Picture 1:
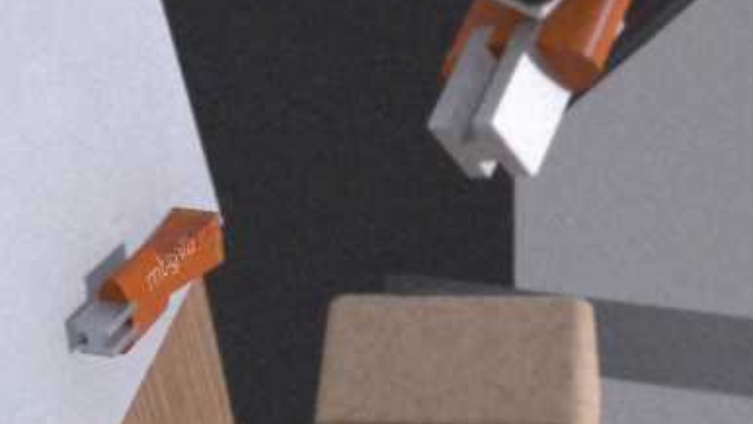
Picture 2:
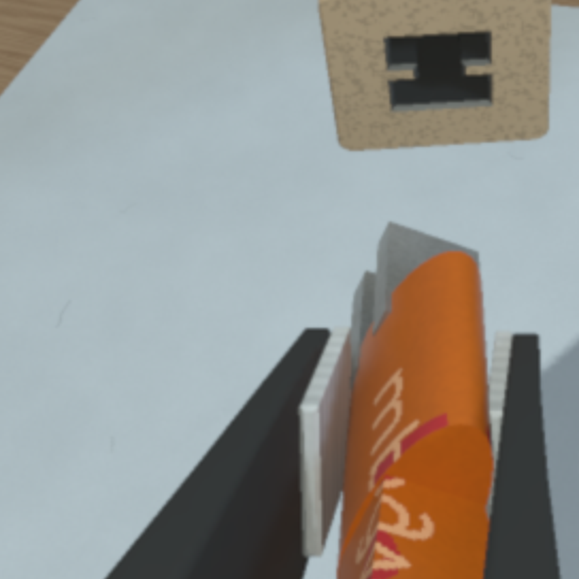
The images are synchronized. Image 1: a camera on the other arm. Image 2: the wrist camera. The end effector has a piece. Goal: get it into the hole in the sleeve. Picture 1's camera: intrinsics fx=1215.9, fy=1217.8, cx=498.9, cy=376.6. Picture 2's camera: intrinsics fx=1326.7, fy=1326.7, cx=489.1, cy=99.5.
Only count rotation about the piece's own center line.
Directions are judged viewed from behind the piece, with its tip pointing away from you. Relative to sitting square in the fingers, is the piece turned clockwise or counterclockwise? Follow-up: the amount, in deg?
Clockwise, 24 degrees
